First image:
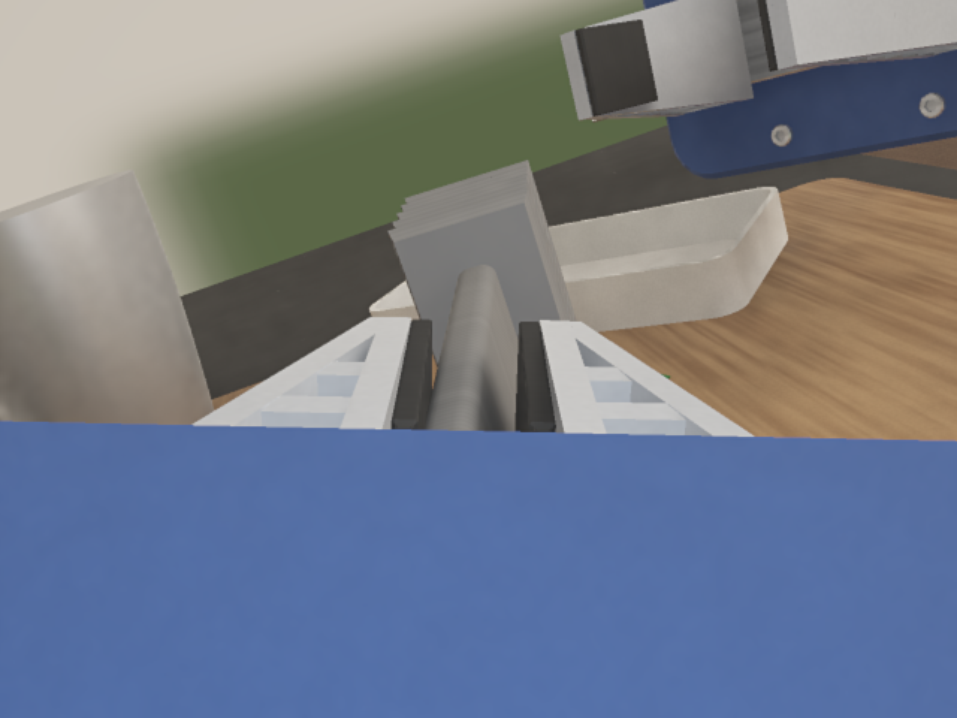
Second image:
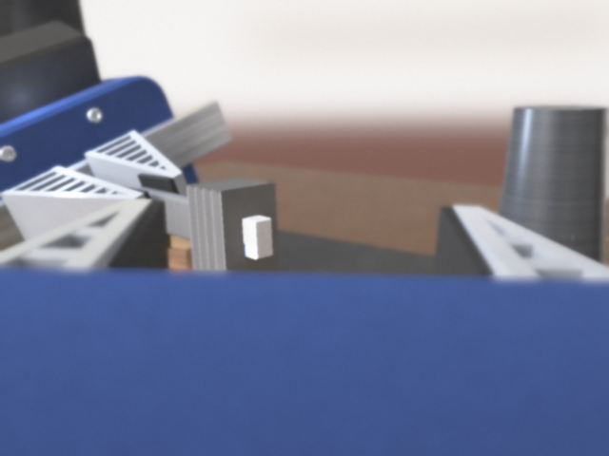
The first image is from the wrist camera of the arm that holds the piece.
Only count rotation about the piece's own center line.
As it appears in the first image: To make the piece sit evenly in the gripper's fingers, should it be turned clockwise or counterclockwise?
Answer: Clockwise
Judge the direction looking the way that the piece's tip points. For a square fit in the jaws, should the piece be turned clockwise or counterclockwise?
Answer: Clockwise
